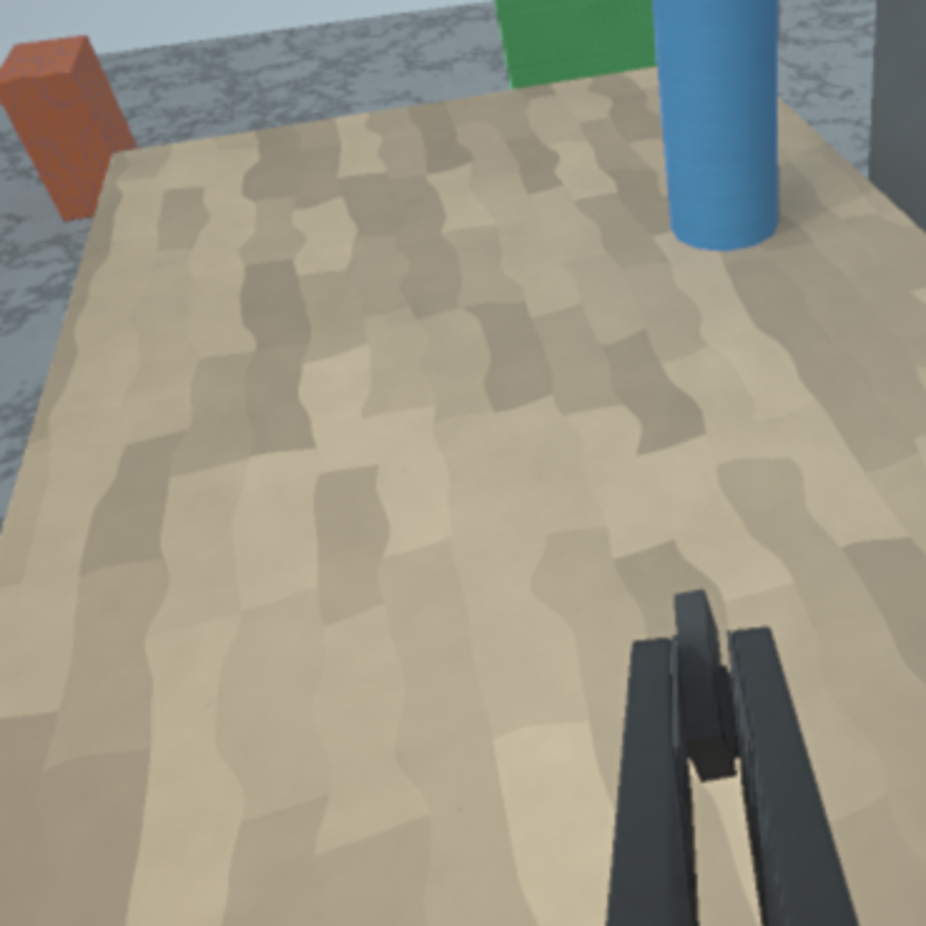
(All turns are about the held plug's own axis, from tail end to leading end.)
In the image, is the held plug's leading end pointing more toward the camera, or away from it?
Away
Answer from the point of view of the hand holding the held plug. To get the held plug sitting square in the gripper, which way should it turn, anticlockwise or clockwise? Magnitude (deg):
Clockwise, 8.1°
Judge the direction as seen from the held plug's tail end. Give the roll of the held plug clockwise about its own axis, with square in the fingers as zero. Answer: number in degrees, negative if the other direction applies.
-8.1
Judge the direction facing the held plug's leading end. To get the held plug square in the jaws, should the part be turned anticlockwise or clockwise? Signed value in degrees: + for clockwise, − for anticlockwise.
-8.1
